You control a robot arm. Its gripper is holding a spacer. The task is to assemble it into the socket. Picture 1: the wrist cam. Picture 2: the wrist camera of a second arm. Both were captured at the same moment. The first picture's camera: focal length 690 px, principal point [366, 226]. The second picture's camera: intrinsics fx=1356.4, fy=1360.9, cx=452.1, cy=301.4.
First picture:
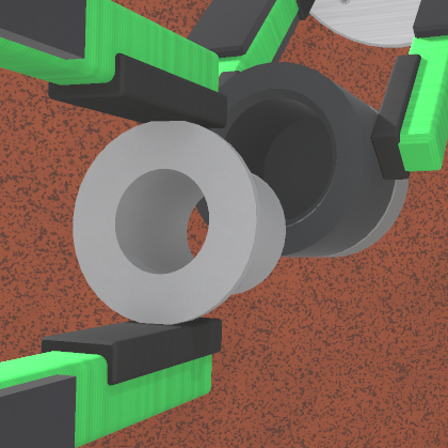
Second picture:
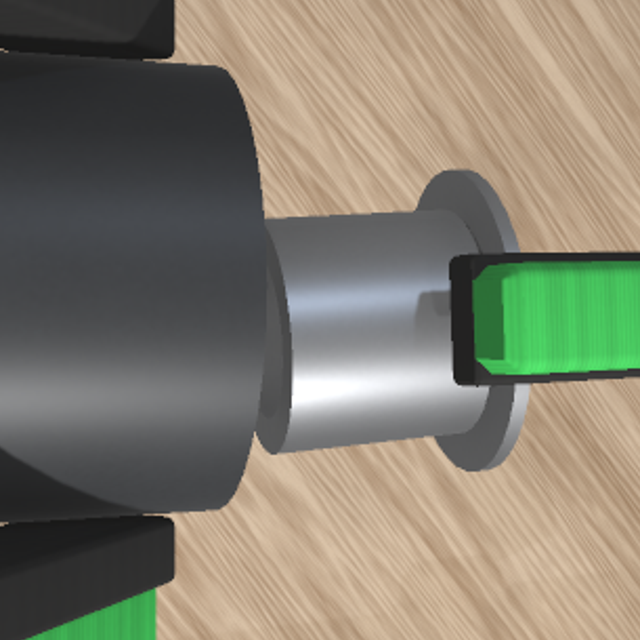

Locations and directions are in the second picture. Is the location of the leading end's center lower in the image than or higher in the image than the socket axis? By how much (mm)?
5.8 mm lower

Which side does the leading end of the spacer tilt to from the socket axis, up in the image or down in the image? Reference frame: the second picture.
down

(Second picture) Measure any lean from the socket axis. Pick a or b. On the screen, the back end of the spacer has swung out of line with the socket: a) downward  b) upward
b

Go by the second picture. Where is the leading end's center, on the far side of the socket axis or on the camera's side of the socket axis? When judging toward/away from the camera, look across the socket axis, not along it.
far side

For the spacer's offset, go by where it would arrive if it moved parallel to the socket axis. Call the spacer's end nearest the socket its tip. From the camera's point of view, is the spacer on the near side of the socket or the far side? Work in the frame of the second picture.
The far side.

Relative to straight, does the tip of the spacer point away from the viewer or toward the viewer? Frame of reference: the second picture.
away

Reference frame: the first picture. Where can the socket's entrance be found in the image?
[271, 158]

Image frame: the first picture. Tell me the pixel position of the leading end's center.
[226, 231]

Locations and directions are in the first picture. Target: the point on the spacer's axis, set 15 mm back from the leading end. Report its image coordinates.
[195, 226]

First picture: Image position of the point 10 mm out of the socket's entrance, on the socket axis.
[252, 152]

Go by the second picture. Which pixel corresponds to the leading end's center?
[261, 336]

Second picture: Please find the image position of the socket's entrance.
[208, 288]

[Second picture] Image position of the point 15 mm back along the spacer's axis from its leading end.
[372, 327]

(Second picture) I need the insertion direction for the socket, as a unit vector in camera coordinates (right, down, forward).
[-0.92, 0.00, -0.39]

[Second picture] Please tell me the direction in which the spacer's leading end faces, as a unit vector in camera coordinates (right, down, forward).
[-0.93, 0.07, -0.36]

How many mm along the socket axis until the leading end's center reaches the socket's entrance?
11.2 mm

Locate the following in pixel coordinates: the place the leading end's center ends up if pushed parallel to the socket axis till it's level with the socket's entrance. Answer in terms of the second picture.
[174, 337]

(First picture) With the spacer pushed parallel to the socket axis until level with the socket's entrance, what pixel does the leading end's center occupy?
[249, 233]

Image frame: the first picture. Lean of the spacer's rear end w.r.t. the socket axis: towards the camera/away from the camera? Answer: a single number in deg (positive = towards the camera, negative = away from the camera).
+3.7

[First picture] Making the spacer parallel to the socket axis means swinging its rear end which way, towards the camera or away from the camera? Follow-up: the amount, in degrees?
3.7 deg away
